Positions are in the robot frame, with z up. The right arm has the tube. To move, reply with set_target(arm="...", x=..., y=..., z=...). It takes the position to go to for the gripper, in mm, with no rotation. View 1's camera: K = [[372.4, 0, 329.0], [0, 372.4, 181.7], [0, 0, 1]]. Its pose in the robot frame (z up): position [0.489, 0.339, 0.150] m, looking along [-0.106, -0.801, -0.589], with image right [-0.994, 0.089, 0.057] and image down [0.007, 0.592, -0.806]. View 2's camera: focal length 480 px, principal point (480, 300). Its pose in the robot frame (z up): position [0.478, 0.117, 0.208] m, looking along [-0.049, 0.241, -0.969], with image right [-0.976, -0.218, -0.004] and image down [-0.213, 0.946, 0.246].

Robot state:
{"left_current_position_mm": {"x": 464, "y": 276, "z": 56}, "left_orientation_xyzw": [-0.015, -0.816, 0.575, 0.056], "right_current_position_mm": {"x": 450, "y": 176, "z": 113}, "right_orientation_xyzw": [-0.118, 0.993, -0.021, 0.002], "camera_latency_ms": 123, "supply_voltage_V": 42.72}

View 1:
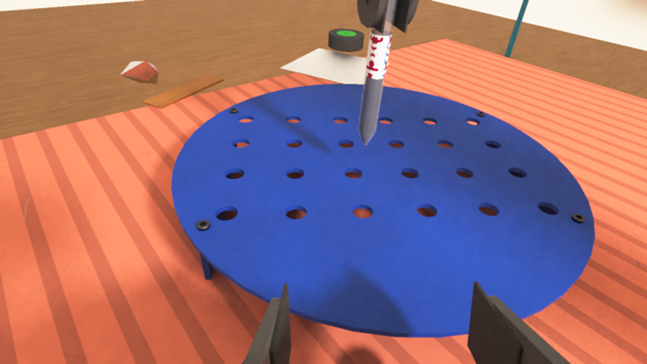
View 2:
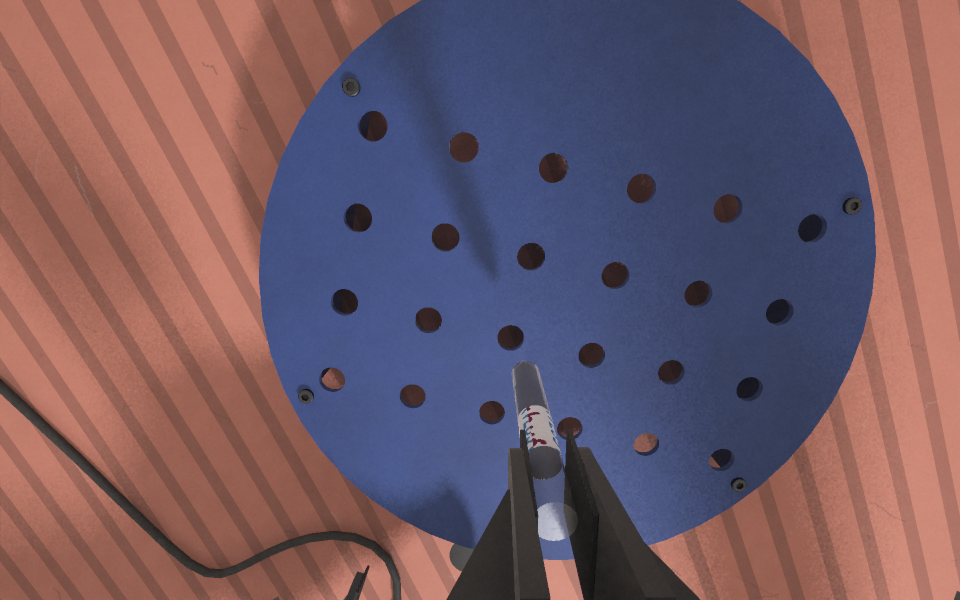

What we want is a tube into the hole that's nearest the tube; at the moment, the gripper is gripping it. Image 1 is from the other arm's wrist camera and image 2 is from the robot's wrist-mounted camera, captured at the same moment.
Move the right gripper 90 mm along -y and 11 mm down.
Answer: set_target(arm="right", x=450, y=86, z=102)
